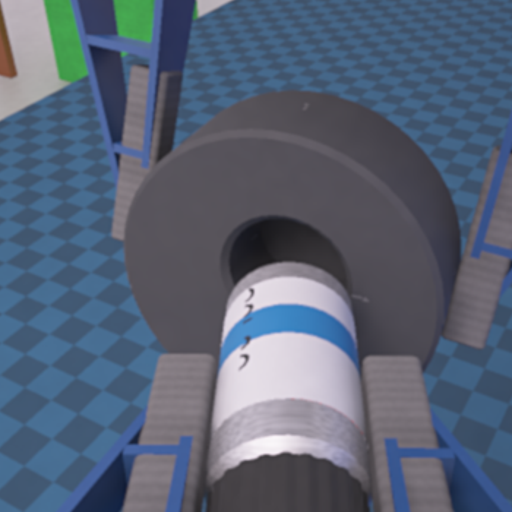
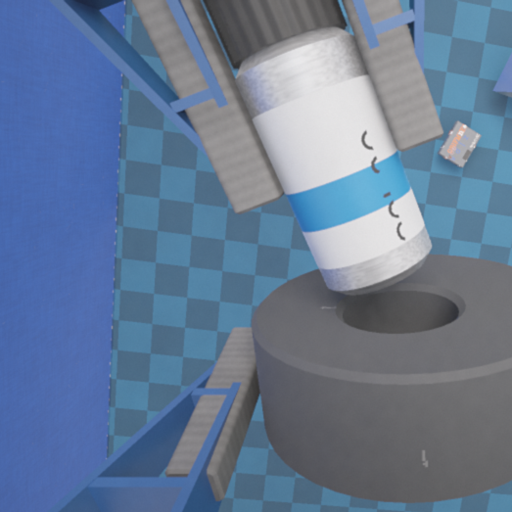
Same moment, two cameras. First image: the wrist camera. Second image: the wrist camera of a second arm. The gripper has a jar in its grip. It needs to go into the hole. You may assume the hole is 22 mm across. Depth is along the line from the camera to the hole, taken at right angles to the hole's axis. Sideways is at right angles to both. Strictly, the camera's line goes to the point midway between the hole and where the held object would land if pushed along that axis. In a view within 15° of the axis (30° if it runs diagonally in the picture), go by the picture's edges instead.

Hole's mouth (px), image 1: (284,278)
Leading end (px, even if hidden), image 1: (289,308)
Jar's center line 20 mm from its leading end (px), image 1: (288,388)
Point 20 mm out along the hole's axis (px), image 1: (241,343)
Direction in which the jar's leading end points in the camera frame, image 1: [0.02, -0.53, 0.85]
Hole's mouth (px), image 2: (400,305)
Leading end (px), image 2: (382,272)
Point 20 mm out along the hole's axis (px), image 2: (396,200)
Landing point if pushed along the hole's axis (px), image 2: (384,302)
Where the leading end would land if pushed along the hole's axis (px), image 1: (300,290)
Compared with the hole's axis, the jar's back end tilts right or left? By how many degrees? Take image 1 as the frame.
Right, 17 degrees
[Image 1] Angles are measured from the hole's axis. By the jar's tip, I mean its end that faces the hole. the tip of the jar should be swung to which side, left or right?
right
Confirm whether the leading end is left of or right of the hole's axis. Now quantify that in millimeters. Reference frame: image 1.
Right, 3.5 mm
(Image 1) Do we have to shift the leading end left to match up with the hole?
Yes
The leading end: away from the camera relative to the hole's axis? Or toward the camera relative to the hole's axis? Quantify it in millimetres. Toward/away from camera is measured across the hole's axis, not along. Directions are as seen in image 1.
Away, 0.3 mm
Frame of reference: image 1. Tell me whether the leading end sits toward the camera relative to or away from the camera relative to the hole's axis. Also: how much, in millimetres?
Away, 0.3 mm
